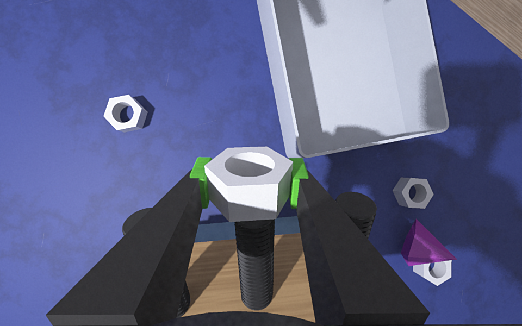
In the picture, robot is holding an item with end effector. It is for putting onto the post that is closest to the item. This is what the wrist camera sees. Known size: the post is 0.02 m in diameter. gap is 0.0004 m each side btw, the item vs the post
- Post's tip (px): (254, 211)
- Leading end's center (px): (250, 196)
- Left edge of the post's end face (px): (235, 212)
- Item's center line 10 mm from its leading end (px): (249, 177)
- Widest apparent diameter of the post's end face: 38 px
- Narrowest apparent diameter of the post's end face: 27 px
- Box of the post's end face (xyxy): [235, 199, 273, 226]
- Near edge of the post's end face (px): (254, 226)
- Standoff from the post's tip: 9.9 mm
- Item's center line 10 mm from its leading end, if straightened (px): (249, 178)
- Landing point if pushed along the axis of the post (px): (250, 212)
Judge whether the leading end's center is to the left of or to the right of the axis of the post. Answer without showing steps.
Left
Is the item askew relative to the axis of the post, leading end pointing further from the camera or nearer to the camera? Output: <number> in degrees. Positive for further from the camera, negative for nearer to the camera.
-4
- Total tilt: 4 degrees
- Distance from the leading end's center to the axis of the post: 1.8 mm
